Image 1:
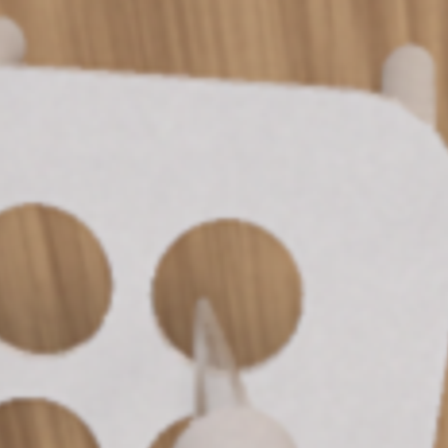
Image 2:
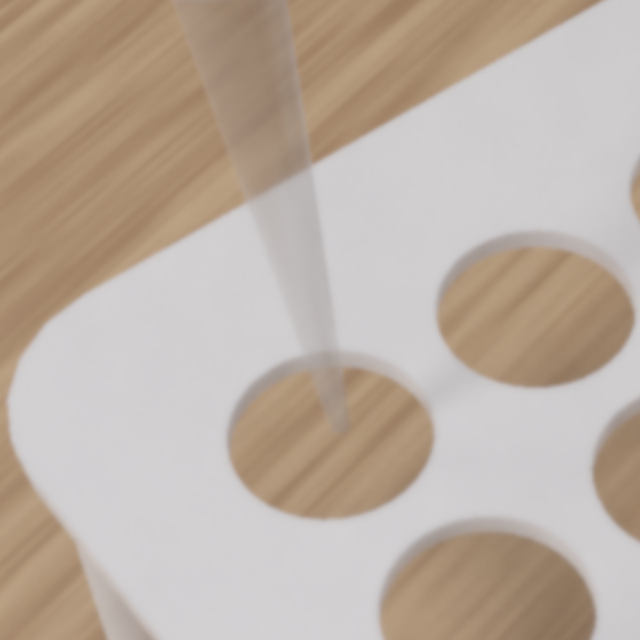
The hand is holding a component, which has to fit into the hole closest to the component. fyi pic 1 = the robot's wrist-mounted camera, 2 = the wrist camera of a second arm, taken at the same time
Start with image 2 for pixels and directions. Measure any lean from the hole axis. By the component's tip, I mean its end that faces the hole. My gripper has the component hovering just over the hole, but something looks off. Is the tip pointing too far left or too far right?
Too far right.
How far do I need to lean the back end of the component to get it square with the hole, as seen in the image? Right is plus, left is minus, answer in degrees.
4.6°
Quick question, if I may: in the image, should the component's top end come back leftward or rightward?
It should come back 4.6° rightward.
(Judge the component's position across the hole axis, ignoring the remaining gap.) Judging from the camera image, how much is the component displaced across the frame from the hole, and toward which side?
1 mm toward the right
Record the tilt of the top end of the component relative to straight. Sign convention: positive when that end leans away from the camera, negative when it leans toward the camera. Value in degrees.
7.2°
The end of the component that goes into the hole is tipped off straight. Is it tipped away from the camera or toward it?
toward
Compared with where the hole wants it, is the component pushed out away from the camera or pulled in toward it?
Pulled in
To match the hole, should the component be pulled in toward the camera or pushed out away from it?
Pushed out
